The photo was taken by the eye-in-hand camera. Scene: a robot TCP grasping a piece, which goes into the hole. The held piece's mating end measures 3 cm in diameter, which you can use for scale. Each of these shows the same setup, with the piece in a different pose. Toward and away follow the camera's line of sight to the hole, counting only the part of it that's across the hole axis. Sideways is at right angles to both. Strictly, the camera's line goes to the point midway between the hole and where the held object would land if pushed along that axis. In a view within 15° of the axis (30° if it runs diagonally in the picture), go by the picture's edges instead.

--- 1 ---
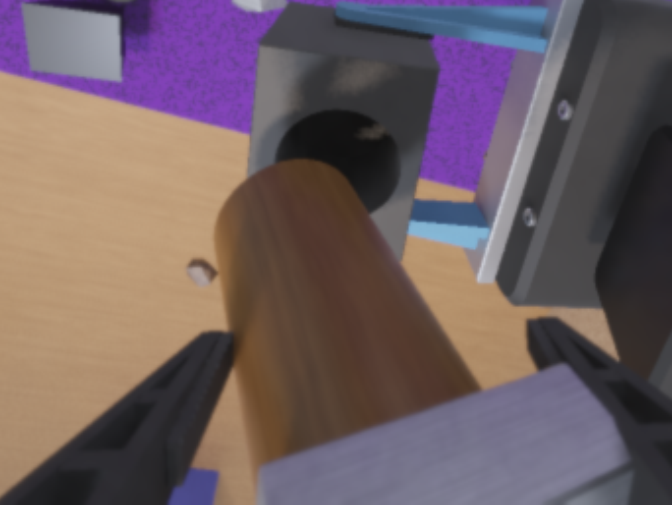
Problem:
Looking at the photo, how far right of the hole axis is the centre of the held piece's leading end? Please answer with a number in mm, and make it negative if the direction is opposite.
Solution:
-9.2

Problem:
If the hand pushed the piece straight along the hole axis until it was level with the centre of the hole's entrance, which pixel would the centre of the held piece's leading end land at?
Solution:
(295, 182)

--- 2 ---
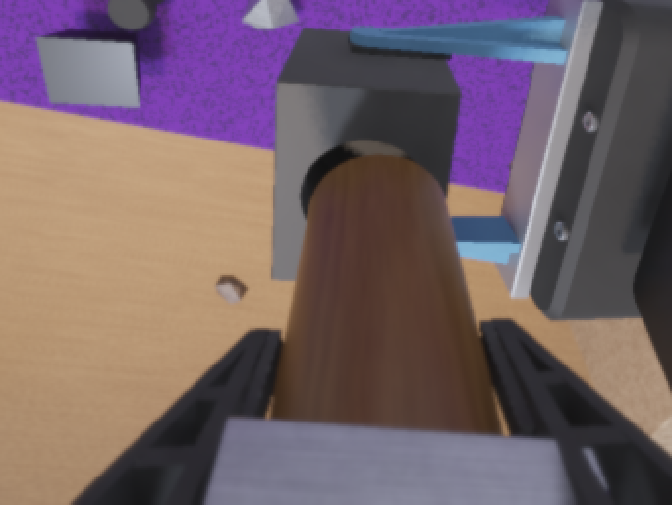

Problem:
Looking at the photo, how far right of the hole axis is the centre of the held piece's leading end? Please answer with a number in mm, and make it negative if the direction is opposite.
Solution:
3.2

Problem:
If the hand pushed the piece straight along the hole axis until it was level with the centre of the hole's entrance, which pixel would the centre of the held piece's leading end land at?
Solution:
(377, 190)

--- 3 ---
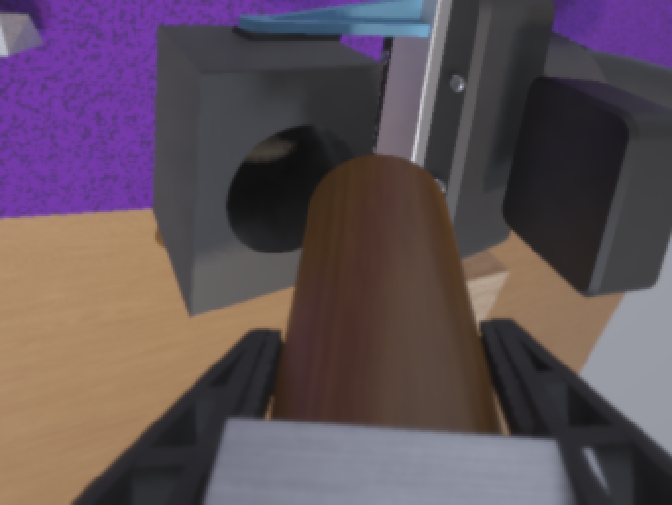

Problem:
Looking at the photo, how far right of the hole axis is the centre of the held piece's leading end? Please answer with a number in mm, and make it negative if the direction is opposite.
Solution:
9.4

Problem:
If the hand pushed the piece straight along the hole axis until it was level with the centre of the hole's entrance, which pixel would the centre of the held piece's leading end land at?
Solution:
(353, 187)

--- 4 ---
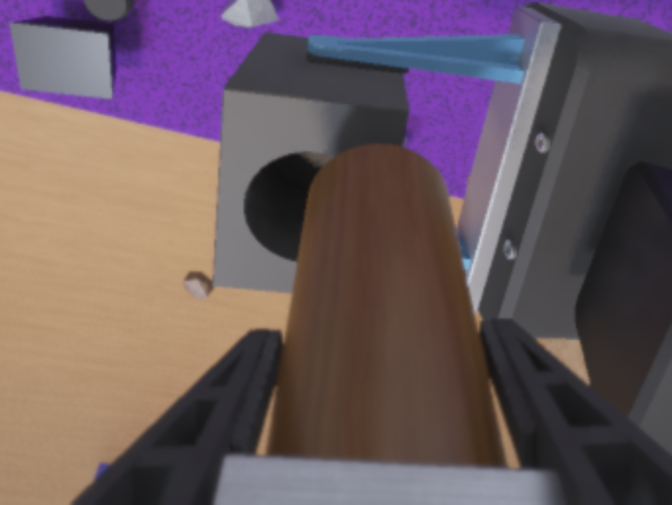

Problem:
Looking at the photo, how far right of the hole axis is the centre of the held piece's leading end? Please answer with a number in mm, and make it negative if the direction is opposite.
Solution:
15.4

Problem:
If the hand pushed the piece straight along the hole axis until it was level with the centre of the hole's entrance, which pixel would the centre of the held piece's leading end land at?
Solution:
(378, 179)

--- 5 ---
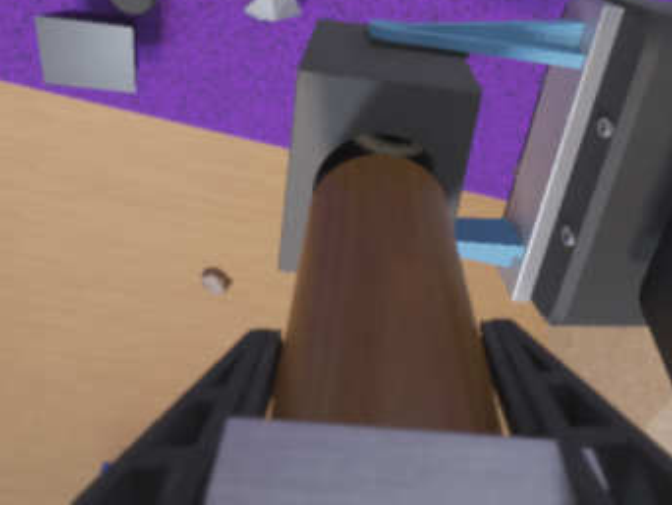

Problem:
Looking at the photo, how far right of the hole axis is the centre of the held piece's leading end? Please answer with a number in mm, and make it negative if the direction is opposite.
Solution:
0.0

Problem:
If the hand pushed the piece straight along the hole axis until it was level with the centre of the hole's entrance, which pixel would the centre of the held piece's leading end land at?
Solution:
(377, 192)

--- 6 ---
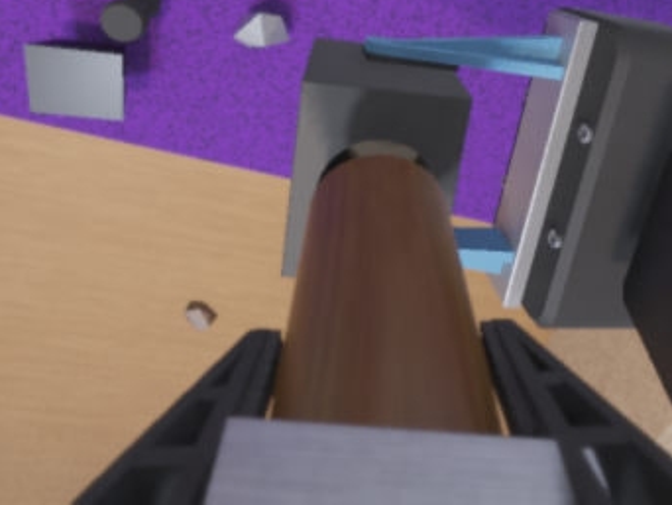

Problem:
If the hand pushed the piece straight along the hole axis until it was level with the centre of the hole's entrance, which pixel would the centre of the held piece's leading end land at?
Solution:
(375, 180)
